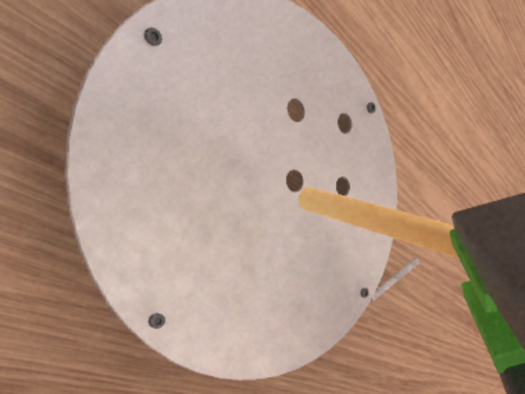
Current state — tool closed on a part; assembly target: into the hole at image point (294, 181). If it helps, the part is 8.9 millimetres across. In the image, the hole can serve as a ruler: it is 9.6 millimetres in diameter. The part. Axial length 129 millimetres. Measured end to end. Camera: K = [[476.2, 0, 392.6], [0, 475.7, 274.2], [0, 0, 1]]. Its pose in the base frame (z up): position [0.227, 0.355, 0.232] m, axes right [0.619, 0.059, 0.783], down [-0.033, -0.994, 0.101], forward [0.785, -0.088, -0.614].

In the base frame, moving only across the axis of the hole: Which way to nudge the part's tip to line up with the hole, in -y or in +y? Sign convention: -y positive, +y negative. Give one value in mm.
-8.7
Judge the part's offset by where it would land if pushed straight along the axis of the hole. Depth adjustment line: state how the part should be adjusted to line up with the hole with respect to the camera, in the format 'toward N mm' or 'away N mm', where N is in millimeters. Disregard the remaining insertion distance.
away 15.1 mm
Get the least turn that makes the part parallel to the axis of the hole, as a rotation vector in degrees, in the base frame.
[-11, 0, 0]
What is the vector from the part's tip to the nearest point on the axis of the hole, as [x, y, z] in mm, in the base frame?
[14.2, 8.7, 0.0]
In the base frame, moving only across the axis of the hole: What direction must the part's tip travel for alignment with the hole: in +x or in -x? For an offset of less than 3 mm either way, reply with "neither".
+x
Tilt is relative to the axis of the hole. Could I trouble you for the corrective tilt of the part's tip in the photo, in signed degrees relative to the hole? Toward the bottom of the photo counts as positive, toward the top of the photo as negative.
+11°
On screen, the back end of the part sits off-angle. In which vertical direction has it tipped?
Down
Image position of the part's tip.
(307, 198)
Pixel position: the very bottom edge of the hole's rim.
(295, 192)
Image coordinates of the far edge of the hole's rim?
(303, 181)
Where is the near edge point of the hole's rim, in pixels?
(285, 180)
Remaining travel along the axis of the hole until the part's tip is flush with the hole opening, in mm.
24.8 mm
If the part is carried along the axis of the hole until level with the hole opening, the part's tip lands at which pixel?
(266, 198)
